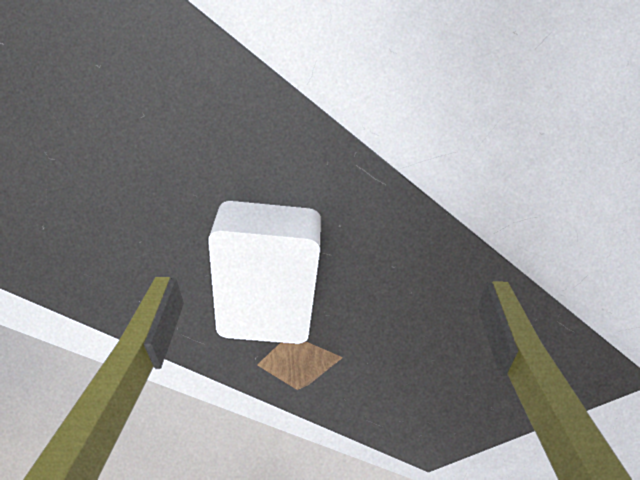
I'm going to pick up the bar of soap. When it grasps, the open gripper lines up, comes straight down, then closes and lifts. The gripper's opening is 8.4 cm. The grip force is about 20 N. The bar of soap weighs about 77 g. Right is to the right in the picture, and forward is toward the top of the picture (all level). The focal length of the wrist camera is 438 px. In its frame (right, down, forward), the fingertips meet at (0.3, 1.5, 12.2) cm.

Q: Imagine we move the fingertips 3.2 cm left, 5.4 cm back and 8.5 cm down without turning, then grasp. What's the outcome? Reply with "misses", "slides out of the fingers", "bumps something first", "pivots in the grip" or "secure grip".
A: secure grip

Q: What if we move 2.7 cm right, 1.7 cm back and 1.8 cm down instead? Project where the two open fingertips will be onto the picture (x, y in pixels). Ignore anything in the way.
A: (284, 286) and (537, 289)

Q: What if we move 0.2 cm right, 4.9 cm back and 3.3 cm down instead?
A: (231, 312) and (437, 316)

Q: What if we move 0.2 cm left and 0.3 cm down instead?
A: (176, 281) and (470, 285)

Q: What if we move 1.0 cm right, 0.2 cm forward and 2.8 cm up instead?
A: (190, 374) and (559, 381)

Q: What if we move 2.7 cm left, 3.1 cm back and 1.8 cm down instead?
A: (137, 312) and (371, 315)

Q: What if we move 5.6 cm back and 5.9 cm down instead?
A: (239, 278) and (419, 281)

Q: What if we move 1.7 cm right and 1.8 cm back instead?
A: (247, 332) and (522, 336)
